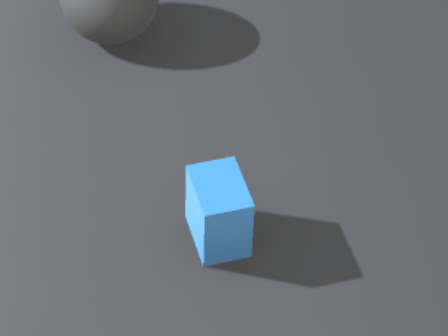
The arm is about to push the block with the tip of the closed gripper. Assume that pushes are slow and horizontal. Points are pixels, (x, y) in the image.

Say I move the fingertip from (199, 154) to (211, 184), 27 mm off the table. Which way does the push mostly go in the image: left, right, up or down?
down

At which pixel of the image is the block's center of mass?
(218, 211)

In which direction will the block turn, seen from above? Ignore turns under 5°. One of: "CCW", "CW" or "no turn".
no turn
